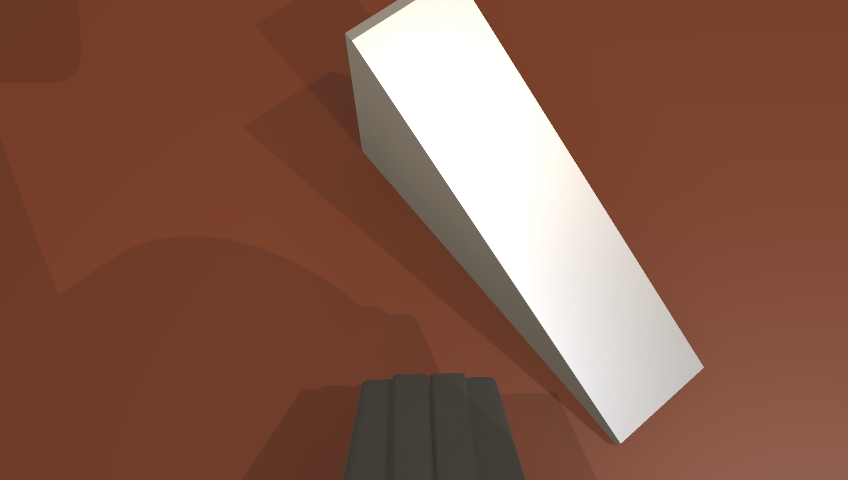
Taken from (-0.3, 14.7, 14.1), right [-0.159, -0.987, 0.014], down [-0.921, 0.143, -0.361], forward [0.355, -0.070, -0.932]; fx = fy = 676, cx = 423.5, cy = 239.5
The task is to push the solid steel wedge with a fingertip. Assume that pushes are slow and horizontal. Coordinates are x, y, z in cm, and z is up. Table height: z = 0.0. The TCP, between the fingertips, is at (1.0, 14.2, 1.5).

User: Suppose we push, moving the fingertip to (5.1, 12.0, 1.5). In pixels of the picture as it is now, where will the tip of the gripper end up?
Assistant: (500, 201)

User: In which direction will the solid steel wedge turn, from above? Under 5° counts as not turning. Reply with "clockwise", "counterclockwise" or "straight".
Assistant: counterclockwise
